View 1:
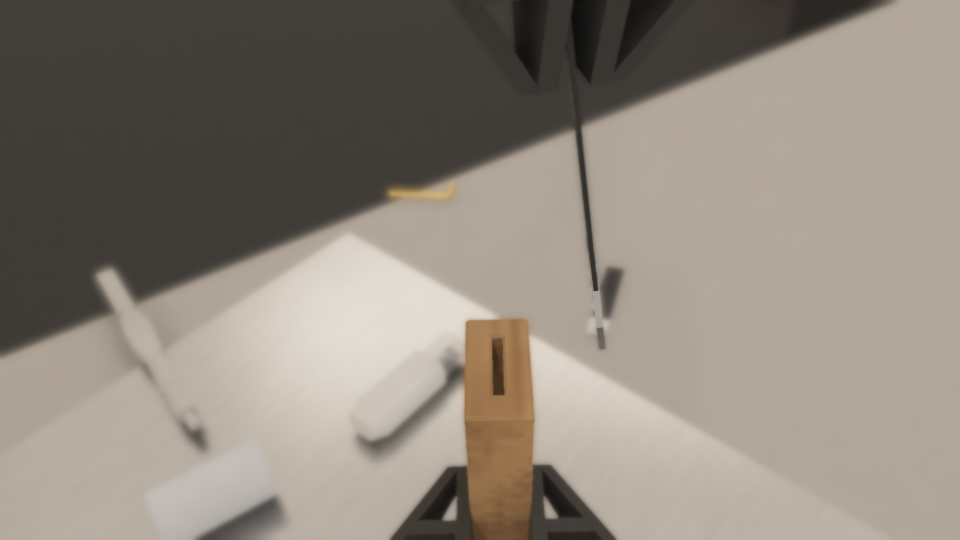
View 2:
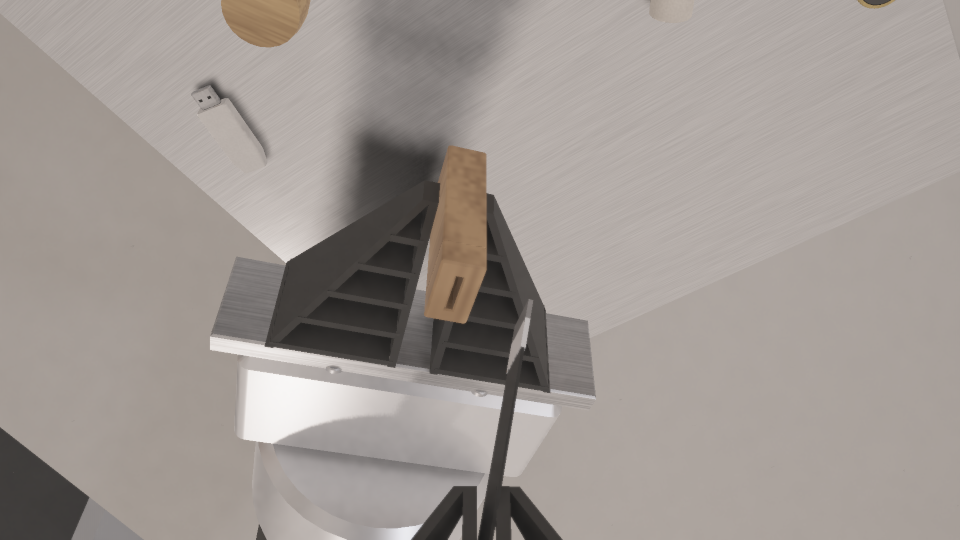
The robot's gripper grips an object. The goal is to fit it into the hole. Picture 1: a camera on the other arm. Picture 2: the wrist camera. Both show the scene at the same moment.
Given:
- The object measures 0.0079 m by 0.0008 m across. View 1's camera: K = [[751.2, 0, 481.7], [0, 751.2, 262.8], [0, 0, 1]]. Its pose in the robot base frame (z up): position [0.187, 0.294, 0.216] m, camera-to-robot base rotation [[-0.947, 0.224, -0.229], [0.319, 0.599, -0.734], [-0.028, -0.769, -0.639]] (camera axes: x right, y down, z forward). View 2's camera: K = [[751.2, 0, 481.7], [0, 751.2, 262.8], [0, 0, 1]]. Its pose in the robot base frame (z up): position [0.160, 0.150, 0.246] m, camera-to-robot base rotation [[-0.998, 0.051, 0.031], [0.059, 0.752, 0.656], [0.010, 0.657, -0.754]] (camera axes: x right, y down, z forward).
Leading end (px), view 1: (598, 321)
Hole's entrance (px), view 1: (497, 364)
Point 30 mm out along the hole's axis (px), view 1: (494, 147)
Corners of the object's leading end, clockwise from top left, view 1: (591, 295), (598, 295), (606, 349), (598, 350)
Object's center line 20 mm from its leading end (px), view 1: (584, 191)
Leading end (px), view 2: (523, 313)
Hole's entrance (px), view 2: (454, 294)
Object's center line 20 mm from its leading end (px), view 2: (506, 413)
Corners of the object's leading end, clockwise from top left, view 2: (528, 298), (533, 300), (519, 328), (514, 326)
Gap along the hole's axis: 4 mm
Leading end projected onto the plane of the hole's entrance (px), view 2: (522, 296)
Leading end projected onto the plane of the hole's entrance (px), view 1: (595, 344)
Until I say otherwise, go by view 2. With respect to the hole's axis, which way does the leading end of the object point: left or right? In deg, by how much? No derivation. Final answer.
9 degrees right
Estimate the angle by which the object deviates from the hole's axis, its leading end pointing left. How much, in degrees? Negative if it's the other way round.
-9
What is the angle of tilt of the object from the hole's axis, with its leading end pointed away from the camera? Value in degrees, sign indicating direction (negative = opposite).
-1
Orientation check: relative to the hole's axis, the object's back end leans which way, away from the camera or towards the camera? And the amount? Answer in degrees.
1 degree away
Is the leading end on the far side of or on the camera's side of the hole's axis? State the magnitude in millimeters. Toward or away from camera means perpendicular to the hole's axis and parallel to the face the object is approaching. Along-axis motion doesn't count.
1 mm to the far side
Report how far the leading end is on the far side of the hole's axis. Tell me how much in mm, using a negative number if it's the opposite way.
+1
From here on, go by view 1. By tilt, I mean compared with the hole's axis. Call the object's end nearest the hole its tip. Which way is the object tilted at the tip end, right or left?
Right
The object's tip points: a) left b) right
b
